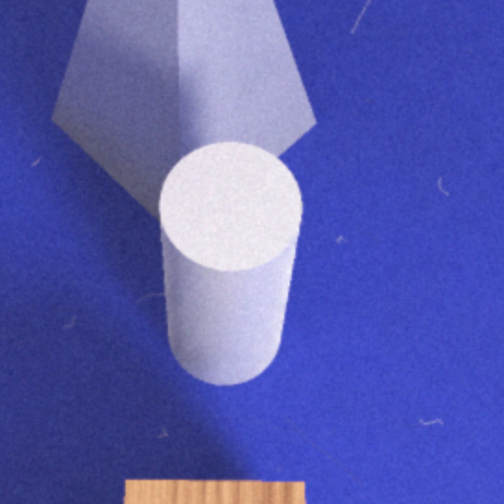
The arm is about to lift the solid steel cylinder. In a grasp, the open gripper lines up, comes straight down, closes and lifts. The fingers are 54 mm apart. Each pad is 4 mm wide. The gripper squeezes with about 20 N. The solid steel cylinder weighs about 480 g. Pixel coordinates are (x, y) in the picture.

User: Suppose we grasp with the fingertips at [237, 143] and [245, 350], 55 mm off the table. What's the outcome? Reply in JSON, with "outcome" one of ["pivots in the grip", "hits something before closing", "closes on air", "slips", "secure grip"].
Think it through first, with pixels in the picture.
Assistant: Way in: clear.
The fingers overlap it by 26 mm from their tips.
Width at the pads: 30 mm
Once gripped, the pads press on it about 5° from head-on.
Weight: about 480 g
Center of mass: [227, 275], 3 mm horizontally from the middle of where it's gripped
The pads can hold that.
Answer: {"outcome": "secure grip"}
